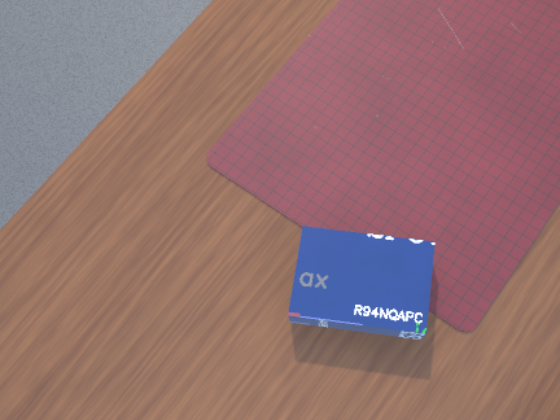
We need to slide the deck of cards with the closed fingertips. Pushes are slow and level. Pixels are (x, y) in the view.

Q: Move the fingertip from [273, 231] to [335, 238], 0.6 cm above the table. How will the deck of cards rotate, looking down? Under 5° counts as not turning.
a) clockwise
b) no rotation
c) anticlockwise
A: a
